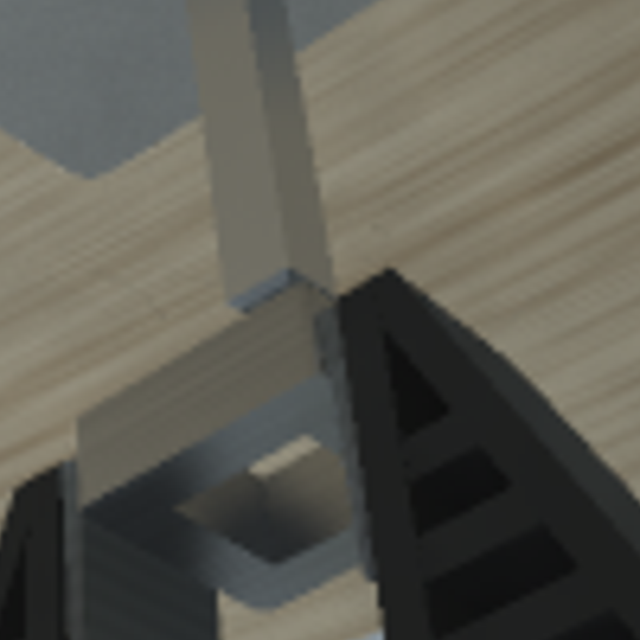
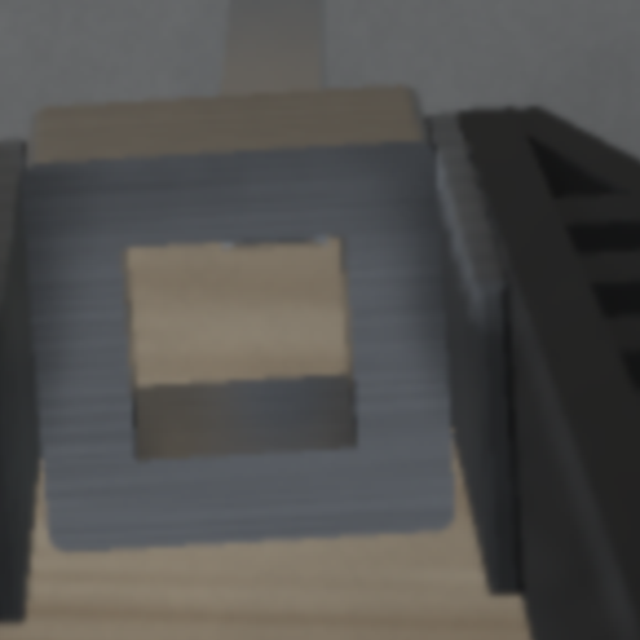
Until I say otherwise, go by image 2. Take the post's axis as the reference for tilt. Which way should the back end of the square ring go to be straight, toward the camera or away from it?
Away from the camera, by 5°.
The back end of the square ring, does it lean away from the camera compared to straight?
No
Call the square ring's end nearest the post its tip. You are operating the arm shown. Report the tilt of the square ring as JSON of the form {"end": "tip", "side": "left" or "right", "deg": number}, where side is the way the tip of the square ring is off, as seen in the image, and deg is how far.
{"end": "tip", "side": "left", "deg": 3}
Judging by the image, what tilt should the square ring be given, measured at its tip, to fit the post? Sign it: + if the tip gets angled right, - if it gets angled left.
3°
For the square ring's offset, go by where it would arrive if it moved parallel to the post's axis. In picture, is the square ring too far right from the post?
No
